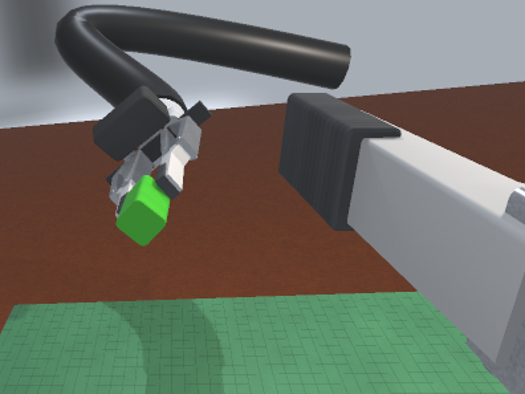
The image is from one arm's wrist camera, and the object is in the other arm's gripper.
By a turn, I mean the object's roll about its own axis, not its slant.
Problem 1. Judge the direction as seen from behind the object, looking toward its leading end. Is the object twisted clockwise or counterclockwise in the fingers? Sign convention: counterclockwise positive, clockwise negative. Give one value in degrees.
-10

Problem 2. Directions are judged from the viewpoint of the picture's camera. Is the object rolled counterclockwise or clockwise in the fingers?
counterclockwise
